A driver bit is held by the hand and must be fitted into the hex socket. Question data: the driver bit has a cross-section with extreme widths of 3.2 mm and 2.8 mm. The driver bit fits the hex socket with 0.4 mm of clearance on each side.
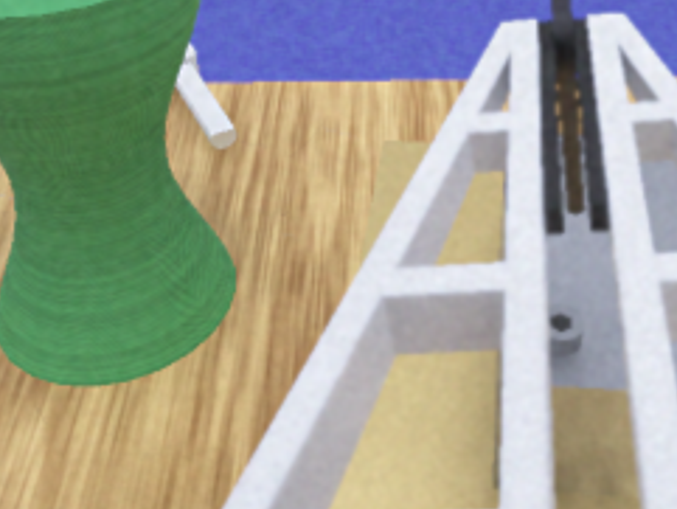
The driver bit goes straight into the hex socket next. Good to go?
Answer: Not yet. Swing the driver bit's top 9° right, pivoting on its tip. Then guide it straight in.
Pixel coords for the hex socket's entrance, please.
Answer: (560, 321)
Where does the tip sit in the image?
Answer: (575, 209)
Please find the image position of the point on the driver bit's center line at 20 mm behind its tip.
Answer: (568, 101)
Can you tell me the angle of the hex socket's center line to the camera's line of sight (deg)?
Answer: 43
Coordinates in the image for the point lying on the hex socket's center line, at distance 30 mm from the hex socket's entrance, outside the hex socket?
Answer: (579, 183)
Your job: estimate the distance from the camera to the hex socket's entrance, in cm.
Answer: 16.8 cm
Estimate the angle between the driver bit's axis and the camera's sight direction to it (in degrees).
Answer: 49
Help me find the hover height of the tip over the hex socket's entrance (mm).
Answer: 24.9
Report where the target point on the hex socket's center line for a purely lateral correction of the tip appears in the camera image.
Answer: (575, 209)
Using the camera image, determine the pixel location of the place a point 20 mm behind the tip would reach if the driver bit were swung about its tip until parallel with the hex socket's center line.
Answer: (590, 102)
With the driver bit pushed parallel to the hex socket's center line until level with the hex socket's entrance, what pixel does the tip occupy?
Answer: (560, 321)
